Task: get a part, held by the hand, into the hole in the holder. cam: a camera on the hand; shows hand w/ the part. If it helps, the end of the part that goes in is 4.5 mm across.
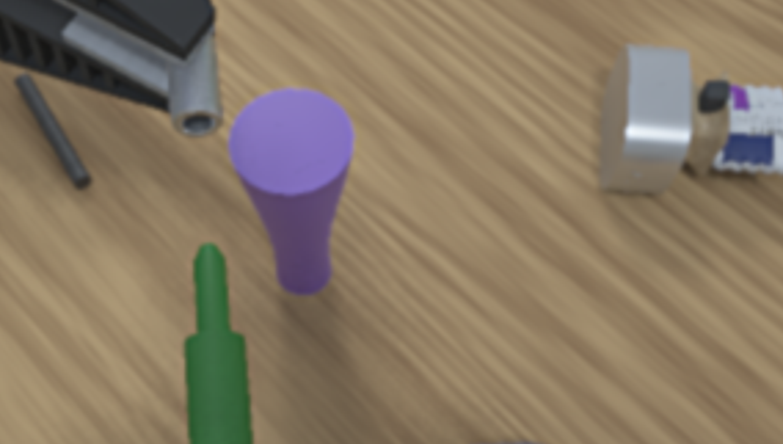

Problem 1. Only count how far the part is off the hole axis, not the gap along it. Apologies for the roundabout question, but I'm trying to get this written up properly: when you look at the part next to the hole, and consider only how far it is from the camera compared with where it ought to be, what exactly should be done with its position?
Move it farther from the camera
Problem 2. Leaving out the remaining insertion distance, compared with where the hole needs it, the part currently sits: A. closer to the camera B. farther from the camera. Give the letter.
A
